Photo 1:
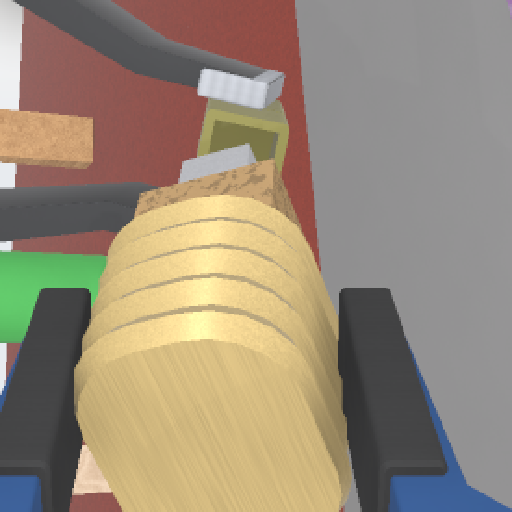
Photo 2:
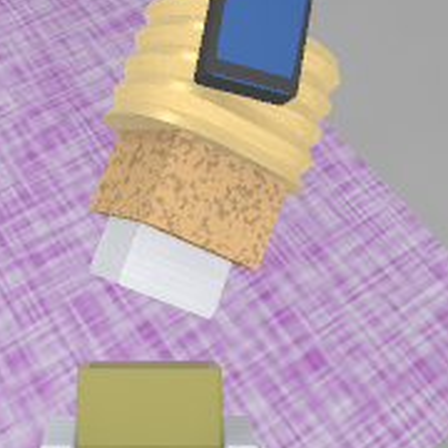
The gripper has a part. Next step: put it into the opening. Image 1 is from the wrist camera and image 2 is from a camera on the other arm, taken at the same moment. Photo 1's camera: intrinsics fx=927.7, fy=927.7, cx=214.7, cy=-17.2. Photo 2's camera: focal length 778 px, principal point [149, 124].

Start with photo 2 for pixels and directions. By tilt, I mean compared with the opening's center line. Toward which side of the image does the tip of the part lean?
Left
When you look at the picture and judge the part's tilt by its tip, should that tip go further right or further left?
The tip should go further right.
